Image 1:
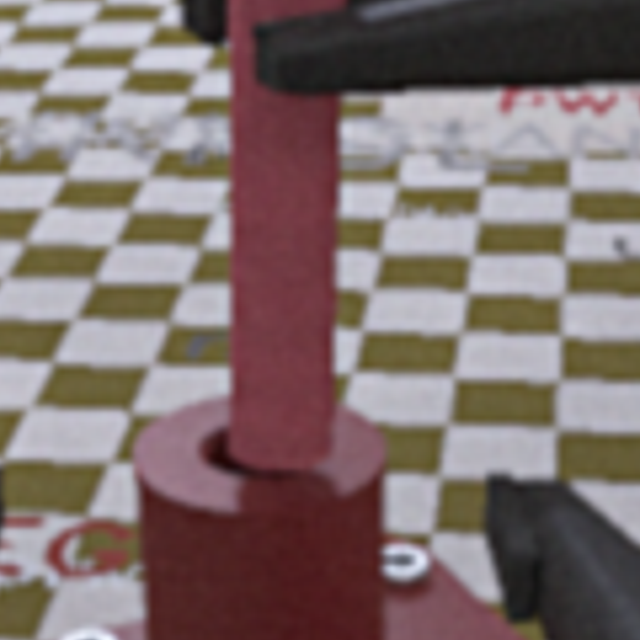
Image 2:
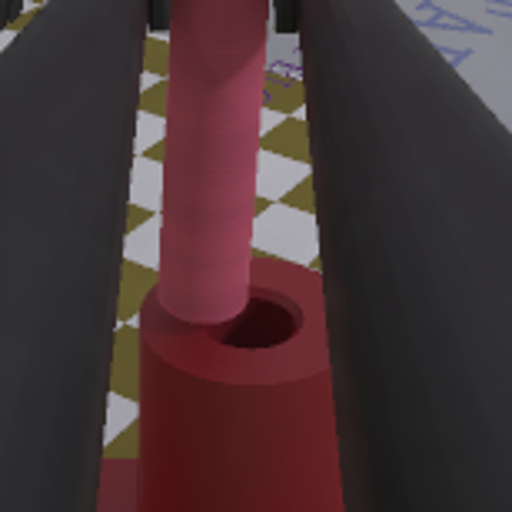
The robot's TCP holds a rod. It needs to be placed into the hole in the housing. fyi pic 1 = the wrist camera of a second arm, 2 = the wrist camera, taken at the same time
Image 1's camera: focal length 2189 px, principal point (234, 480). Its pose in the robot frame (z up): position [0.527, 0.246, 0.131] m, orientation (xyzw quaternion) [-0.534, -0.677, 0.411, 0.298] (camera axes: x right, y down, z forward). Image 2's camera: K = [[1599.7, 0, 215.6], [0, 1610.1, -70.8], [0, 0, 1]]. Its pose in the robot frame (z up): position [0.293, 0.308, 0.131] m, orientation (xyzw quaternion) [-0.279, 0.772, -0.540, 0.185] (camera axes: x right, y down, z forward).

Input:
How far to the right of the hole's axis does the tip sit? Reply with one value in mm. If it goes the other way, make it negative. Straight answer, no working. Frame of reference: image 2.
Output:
-4.5
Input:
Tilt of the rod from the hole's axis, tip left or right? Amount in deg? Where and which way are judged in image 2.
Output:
left, 2.3 degrees
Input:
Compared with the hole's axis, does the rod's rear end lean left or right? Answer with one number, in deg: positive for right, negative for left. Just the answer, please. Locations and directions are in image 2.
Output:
2.3
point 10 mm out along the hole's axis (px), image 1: (256, 340)
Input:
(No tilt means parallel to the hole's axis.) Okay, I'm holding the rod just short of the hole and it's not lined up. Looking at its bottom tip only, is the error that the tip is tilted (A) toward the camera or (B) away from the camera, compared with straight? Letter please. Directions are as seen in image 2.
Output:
B
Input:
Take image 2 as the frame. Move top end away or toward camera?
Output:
away
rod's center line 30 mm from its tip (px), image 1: (286, 86)
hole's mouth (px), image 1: (259, 448)
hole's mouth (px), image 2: (249, 316)
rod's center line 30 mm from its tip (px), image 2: (220, 10)
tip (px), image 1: (281, 447)
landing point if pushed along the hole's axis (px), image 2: (202, 315)
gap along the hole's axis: 2.2 mm
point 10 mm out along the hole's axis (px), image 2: (251, 224)
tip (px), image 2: (202, 295)
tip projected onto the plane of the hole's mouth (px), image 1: (281, 471)
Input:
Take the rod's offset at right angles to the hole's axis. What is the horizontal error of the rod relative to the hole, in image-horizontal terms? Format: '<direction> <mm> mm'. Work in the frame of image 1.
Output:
right 1.8 mm
